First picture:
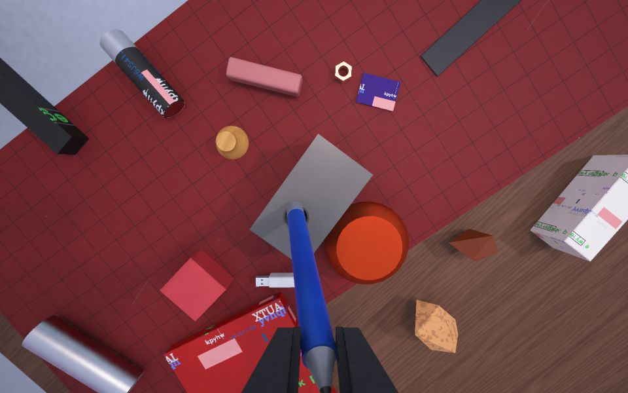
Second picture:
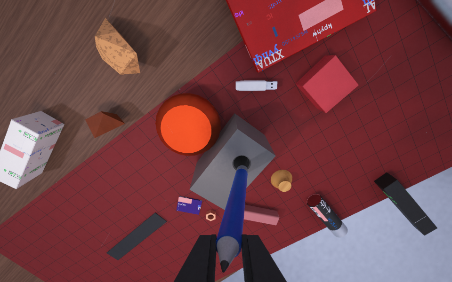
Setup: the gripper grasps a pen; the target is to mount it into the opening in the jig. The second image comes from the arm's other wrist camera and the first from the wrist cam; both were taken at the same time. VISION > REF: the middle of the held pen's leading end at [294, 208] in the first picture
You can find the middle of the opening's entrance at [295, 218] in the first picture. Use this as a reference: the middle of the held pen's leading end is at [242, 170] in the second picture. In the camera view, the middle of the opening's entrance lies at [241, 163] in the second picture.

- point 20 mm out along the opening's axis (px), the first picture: [293, 224]
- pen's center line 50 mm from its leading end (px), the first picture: [301, 247]
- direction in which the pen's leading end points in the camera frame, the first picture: [-0.13, -0.36, 0.92]
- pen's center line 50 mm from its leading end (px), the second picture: [238, 189]
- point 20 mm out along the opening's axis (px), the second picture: [243, 174]
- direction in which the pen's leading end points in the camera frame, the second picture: [0.13, -0.14, 0.98]
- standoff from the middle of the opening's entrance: 1 mm
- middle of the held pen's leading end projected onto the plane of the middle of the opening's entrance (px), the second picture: [242, 169]
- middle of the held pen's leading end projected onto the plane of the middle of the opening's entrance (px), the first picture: [294, 208]
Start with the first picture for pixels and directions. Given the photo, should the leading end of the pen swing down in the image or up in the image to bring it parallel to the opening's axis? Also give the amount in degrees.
down, 13.9°
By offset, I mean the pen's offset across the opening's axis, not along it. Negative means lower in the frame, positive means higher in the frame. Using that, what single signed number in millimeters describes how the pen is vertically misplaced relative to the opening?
+7 mm
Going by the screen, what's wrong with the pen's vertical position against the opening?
It's high
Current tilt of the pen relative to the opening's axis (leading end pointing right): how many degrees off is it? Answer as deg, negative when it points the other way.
-7.9
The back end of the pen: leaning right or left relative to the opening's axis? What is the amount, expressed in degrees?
right, 7.9°
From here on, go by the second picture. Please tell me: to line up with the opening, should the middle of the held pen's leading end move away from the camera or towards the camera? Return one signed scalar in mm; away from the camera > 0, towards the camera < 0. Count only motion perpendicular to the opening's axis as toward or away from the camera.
-7
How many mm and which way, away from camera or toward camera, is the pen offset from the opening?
7 mm away from the camera.
